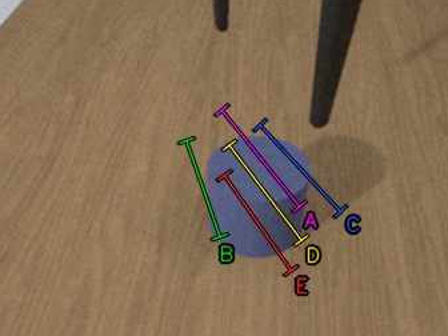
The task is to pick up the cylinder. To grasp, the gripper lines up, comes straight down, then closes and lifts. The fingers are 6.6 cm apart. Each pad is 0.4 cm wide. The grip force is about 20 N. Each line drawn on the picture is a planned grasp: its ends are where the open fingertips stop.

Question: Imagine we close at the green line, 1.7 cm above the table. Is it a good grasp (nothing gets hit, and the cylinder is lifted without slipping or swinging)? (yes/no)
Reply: no
